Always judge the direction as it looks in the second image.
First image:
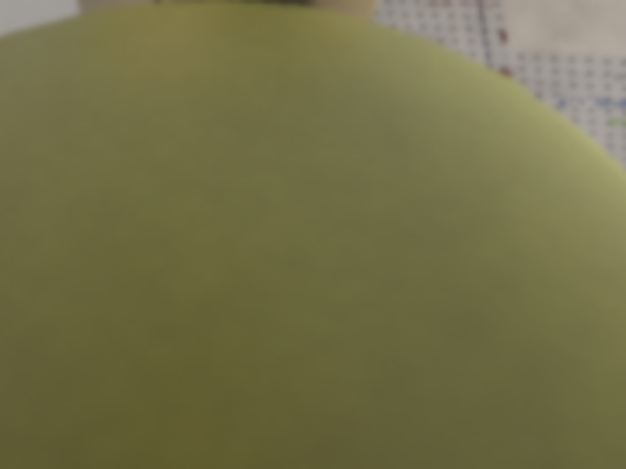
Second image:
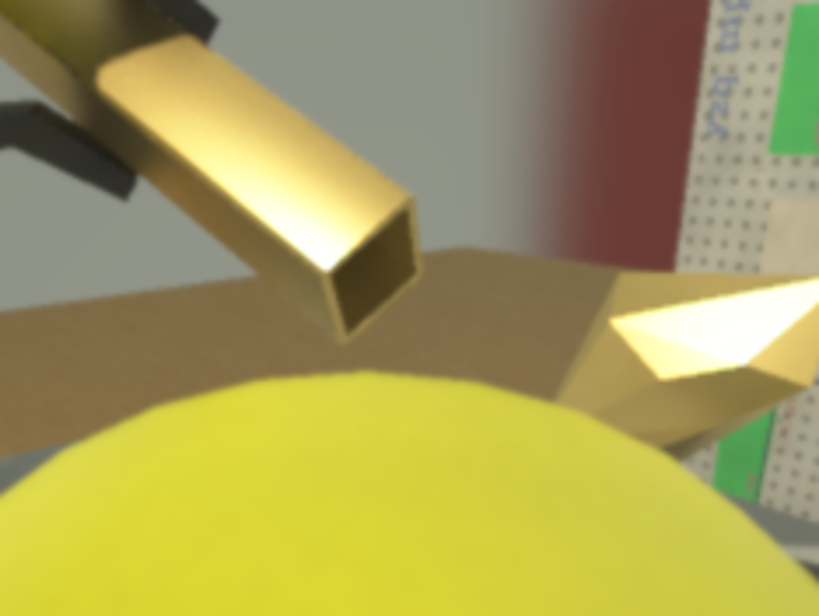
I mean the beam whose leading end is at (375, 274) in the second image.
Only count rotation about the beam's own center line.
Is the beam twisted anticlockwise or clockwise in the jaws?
Clockwise
